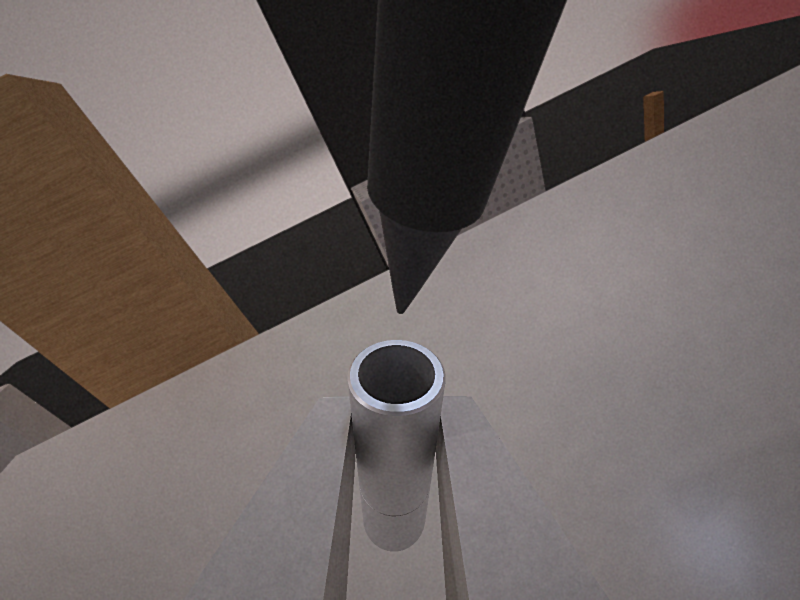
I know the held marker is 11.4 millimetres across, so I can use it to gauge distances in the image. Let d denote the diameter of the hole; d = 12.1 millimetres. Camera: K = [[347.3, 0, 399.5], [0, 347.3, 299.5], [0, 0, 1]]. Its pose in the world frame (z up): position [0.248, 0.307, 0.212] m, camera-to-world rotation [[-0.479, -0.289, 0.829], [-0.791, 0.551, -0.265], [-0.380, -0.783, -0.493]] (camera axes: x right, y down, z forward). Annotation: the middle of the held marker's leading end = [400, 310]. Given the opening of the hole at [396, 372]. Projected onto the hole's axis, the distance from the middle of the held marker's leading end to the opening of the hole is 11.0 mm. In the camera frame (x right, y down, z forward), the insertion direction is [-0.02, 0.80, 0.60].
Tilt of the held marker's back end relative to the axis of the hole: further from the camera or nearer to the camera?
nearer
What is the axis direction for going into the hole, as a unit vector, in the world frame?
[0.27, 0.30, -0.92]
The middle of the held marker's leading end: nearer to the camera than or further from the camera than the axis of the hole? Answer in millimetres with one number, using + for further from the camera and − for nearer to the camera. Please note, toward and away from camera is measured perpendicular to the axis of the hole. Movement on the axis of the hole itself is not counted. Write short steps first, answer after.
Leading end at [400, 310], hole at [396, 372]
Gap along the axis ≈ 11.0 mm
Pushed straight in, it lands at [399, 364]
Its miss has a component of 7.4 px further from the camera
Scale that way ≈ 4.76 px/mm
Offset = 7.4 / 4.76 = 1.6 mm
Final answer: 1.6
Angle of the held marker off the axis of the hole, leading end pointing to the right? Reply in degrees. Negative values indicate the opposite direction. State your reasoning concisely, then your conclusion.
Leading end at [400, 310]
20 mm back along its center line: [426, 191]
If it were straight, that would be at [404, 164]
The difference has a component of 21.9 px to the right
At about 9.85 px/mm, that's 21.9 / 9.85 = 2.2 mm
Its back end leans asin(2.2 / 20) = 6° that way, so its leading end points to the left
Final answer: -6
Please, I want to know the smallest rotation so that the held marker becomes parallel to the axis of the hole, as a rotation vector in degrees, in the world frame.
[2, 16, 6]
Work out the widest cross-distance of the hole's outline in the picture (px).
77
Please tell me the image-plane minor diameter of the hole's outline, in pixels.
59
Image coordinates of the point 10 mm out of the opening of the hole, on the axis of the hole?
[397, 323]
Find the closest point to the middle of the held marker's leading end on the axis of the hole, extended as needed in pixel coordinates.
[397, 317]
